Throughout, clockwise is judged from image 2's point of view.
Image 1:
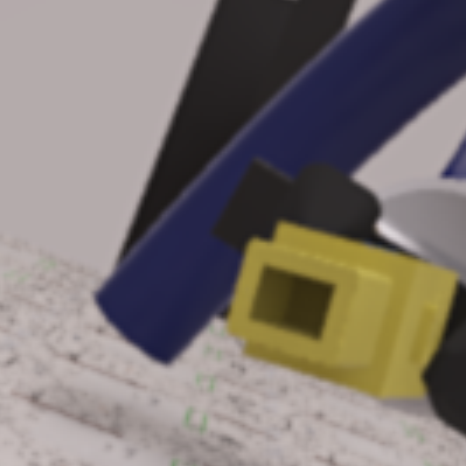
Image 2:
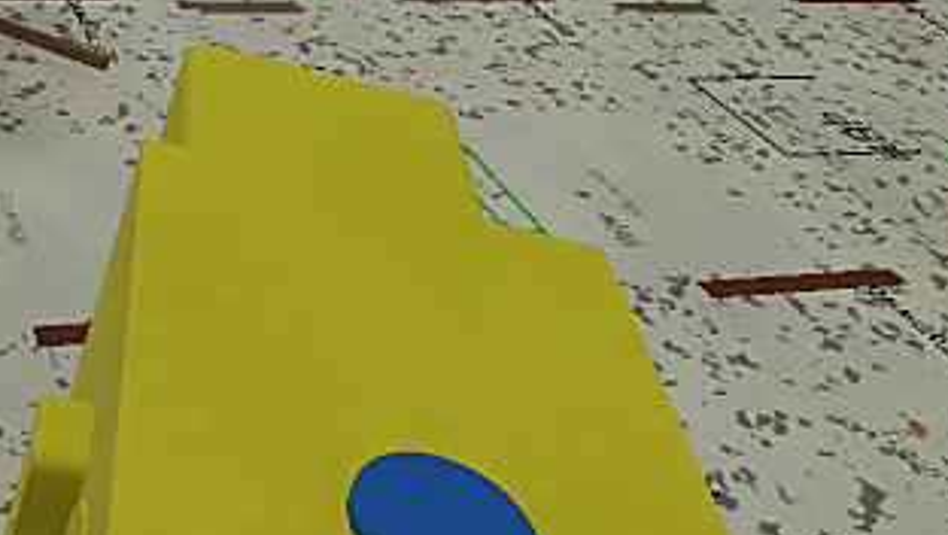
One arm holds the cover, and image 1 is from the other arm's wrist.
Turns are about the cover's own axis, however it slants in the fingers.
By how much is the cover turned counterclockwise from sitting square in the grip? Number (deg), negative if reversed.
-16
